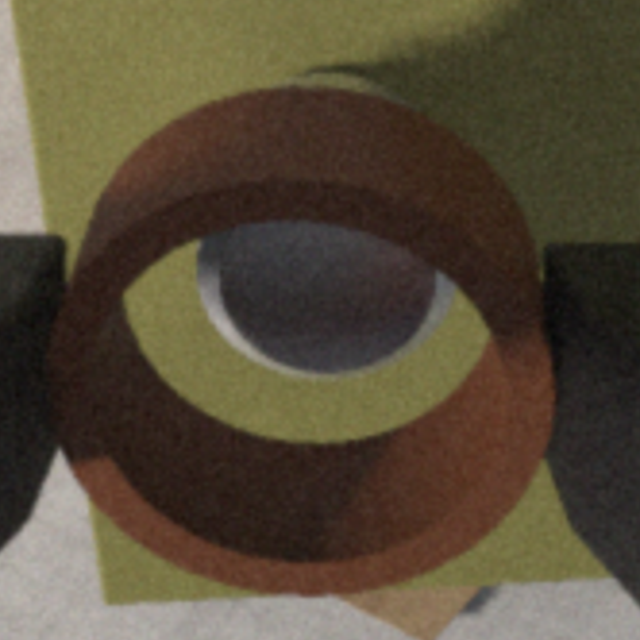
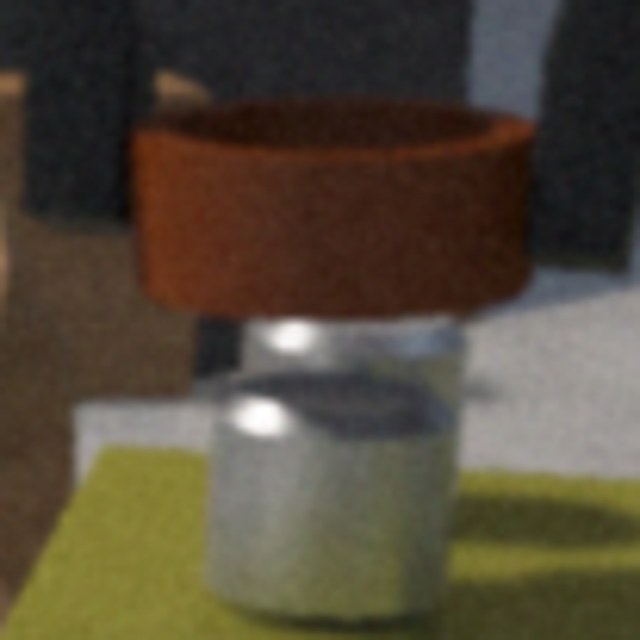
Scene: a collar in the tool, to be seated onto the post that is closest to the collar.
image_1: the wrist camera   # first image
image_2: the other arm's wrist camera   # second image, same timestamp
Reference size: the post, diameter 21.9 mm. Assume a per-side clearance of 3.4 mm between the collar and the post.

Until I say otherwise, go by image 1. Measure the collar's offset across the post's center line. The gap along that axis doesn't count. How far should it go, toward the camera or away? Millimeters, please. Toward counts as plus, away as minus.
-4 mm

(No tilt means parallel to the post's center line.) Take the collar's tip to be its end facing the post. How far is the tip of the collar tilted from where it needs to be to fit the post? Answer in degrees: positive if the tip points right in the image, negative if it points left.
+3°

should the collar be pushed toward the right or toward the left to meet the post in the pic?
toward the right

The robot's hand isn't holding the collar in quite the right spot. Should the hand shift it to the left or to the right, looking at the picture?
It should shift it to the right.

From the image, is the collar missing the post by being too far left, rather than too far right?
Yes
